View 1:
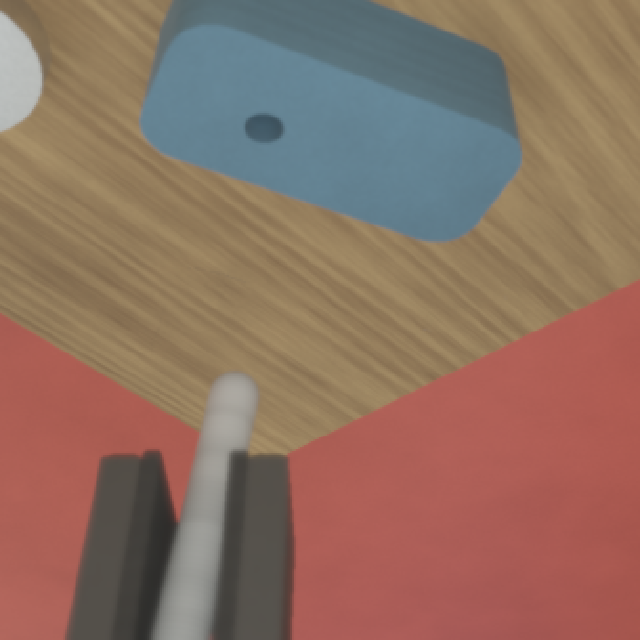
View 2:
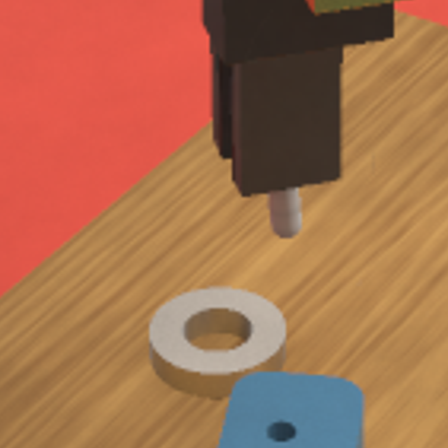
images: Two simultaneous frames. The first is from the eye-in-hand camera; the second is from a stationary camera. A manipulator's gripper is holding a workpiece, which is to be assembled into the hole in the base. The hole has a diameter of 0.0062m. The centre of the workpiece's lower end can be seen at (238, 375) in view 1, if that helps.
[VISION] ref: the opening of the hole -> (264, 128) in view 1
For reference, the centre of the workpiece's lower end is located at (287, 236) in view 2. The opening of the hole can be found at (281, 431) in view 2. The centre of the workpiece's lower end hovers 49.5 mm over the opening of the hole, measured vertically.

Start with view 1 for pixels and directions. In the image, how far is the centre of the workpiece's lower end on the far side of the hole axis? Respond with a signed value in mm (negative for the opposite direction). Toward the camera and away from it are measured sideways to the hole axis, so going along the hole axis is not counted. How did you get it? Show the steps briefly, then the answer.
View 1: tip at (238, 375), hole at (264, 128)
View 2: tip at (287, 236), hole at (281, 431)
Let g be the gap along the axis, d the offset away from view 1's camera, and s the offset to the right in view 1
s ≈ -0.3 mm
In view 1 it looks 30.6 mm out along the axis: 0.64 g + 0.77 d = 30.6
In view 2 it looks 37.5 mm out along the axis: 0.75 g - 0.11 d - 0.65 s = 37.5
Solving: g = 49.5 mm, d = -1.4 mm
So: -1.4

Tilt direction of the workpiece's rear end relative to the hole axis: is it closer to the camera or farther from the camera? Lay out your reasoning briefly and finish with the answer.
If it were straight, the workpiece would be seen about 53° from end-on
It's seen about 58° from end-on
Its rear end leans 58 - 53 = 5° farther from the camera, so its tip points closer to the camera
So: Farther

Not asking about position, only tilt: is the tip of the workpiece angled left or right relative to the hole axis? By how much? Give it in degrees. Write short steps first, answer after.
Tip at (238, 375)
30 mm back along its center line: (185, 619)
If it were straight, that would be at (216, 614)
The difference has a component of 30.8 px left
At about 9.77 px/mm, that's 30.8 / 9.77 = 3.2 mm
Its rear end leans asin(3.2 / 30) = 6° that way, so its tip points right
So: Right, 6 deg
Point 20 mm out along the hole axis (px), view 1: (255, 216)
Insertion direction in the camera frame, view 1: [0.00, -0.68, 0.74]
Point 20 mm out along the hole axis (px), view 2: (280, 356)
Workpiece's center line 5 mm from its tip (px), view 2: (285, 214)
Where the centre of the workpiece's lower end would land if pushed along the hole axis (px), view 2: (288, 429)
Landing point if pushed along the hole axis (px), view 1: (262, 121)

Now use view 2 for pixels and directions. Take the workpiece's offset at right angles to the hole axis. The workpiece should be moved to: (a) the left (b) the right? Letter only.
a

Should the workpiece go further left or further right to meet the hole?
left
